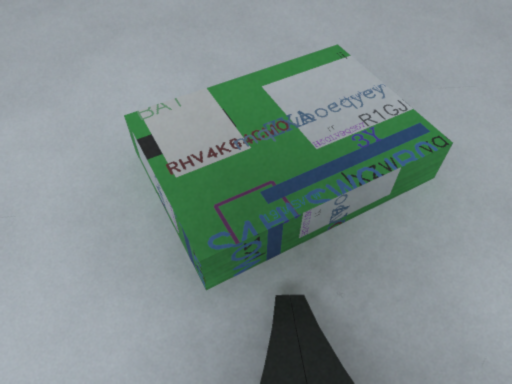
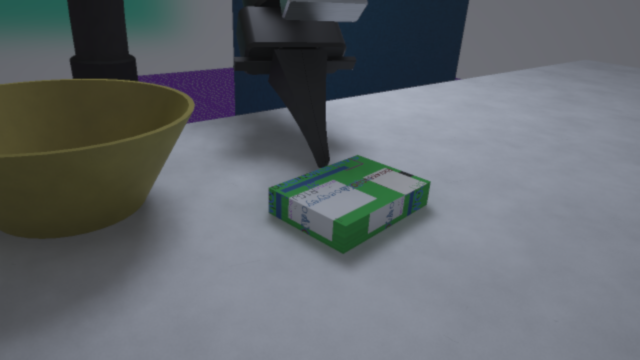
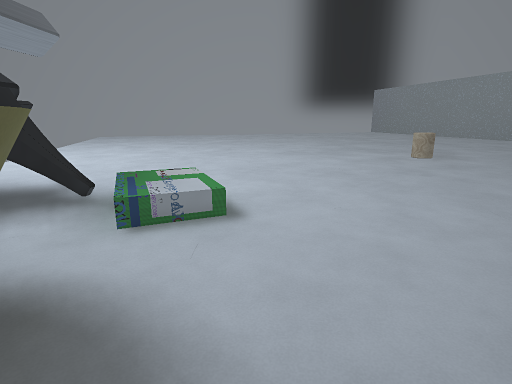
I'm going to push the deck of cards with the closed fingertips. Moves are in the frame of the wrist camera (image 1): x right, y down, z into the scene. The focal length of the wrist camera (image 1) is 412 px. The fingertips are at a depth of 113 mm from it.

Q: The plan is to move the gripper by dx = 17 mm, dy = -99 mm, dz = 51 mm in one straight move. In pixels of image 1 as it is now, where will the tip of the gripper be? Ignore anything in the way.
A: (322, 24)

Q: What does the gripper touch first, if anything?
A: The deck of cards

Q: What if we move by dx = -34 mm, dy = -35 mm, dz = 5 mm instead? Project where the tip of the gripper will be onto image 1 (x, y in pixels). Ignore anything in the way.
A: (169, 182)

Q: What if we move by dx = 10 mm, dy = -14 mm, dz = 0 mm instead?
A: (324, 258)
